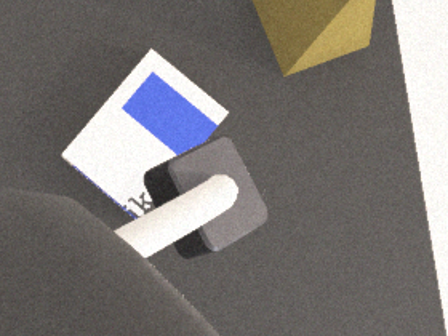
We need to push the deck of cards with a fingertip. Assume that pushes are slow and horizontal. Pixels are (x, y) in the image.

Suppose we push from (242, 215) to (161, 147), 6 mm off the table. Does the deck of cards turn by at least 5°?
No
